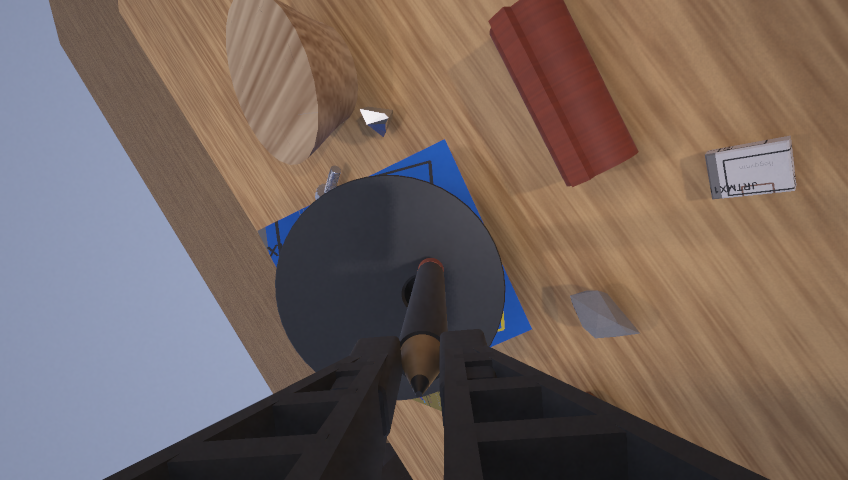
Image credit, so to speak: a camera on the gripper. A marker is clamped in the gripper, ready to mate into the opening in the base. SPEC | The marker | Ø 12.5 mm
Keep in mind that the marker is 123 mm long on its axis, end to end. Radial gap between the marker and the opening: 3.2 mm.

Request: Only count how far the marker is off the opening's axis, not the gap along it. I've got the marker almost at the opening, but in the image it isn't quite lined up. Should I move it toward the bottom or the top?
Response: bottom
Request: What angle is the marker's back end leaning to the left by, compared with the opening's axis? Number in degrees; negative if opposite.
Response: 0
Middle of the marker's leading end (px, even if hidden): (430, 270)
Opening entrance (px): (422, 294)
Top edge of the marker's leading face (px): (430, 259)
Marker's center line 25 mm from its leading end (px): (429, 281)
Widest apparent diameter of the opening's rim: 37 px
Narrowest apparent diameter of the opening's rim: 36 px
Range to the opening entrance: 20.9 cm
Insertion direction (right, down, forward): [0.04, -0.12, 0.99]
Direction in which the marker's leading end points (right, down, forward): [0.04, -0.12, 0.99]
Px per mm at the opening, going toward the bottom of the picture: 1.9
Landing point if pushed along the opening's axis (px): (431, 267)
